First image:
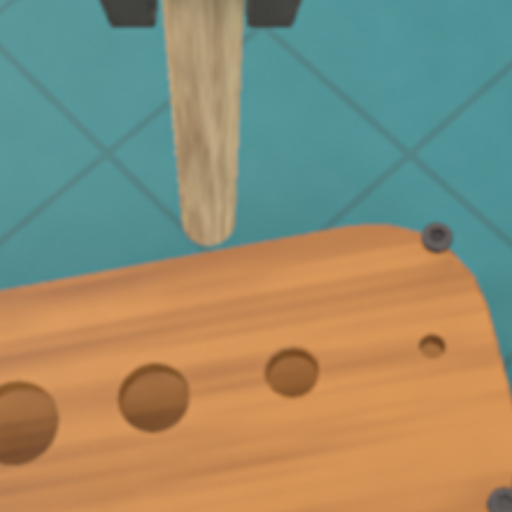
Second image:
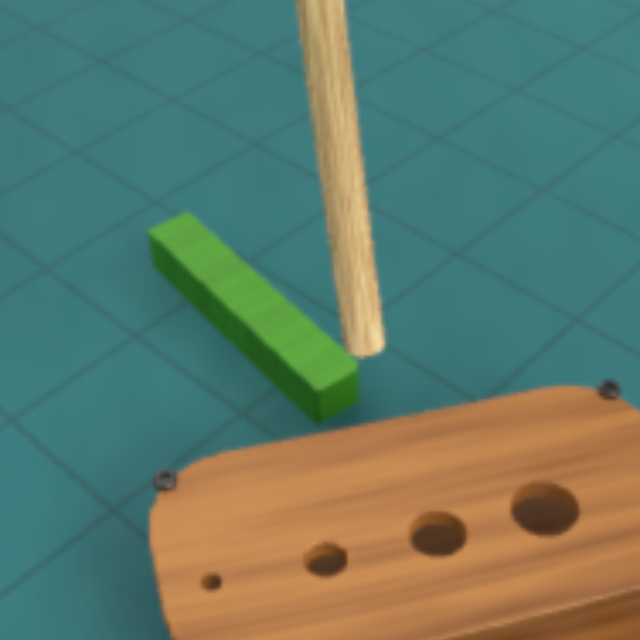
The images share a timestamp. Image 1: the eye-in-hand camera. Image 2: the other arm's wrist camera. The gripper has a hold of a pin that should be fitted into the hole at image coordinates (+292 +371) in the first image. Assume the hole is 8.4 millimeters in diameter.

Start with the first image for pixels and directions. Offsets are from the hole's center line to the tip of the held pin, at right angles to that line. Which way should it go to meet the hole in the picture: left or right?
Right

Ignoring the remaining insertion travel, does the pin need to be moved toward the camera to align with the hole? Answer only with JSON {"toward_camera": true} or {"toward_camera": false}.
{"toward_camera": true}

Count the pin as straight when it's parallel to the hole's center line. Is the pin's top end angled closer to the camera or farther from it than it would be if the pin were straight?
It's angled closer to the camera.

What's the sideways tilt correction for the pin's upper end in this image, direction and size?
Left, 4°

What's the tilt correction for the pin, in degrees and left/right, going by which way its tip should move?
4° right

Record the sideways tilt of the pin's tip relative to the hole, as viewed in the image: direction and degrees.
Left, 4°
